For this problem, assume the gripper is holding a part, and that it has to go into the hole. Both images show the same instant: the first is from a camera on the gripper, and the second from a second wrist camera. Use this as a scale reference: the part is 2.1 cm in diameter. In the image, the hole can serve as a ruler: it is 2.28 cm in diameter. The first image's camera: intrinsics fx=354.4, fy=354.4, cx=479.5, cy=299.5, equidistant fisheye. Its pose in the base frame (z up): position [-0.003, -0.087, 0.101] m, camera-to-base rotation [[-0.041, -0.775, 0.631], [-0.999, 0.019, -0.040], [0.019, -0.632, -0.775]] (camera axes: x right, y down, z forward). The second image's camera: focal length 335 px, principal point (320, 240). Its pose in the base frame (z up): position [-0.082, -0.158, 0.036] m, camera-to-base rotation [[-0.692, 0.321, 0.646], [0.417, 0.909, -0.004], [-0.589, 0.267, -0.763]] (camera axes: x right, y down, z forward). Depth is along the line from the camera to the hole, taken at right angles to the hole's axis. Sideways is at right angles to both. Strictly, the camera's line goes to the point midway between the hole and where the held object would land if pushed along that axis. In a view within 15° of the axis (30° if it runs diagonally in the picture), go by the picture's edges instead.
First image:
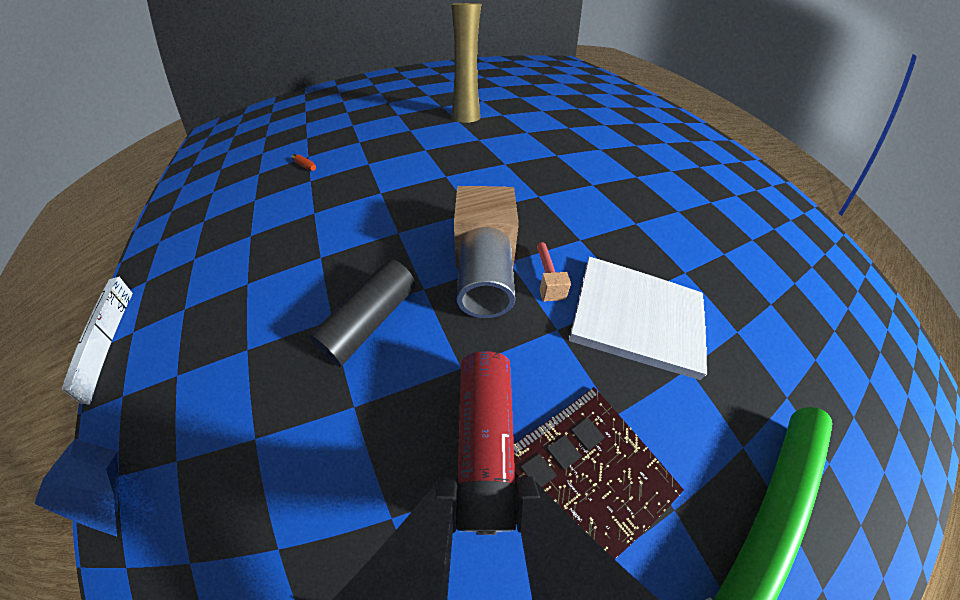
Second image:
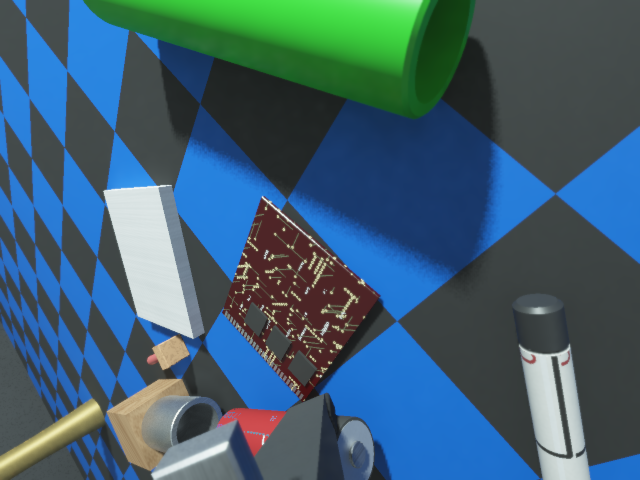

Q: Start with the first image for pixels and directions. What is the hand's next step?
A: It's lined up and straight, so slide it straight in.
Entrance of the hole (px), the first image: (485, 301)
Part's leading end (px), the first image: (485, 363)
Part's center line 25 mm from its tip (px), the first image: (485, 417)
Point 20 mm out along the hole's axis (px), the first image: (486, 335)
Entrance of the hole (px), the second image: (198, 427)
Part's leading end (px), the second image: (235, 433)
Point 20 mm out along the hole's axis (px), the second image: (218, 430)
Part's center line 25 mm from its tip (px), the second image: (269, 439)
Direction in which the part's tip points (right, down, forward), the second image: [-0.71, 0.28, 0.65]
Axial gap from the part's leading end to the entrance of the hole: 34.0 mm
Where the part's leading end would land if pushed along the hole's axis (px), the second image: (199, 427)
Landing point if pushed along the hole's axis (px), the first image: (485, 301)
